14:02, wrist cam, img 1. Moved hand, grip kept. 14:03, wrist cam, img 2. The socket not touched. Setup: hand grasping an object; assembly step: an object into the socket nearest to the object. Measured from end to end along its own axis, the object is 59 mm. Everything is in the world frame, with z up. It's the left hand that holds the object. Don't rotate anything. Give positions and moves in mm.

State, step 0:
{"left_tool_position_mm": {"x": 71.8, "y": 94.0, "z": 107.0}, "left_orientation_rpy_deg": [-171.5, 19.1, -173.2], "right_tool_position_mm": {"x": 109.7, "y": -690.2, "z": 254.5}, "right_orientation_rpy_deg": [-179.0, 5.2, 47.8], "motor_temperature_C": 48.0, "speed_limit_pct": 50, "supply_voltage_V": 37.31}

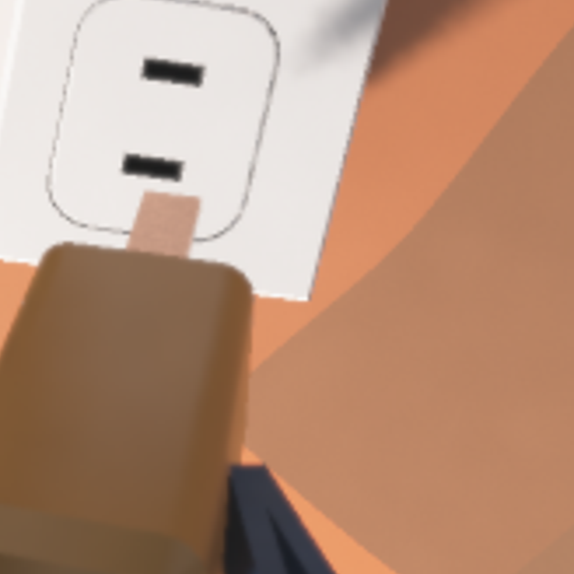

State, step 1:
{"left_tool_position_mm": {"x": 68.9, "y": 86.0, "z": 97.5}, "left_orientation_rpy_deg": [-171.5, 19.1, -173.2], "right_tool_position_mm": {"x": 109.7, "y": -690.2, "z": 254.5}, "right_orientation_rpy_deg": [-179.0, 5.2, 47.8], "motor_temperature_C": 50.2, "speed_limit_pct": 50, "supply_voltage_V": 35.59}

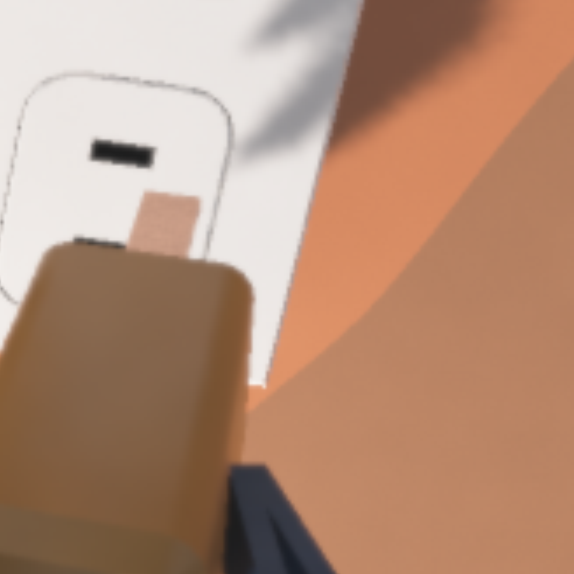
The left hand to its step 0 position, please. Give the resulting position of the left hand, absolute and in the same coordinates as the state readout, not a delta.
{"x": 71.8, "y": 94.0, "z": 107.0}
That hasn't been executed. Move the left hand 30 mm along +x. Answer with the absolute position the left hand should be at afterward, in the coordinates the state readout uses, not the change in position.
{"x": 98.9, "y": 86.0, "z": 97.5}
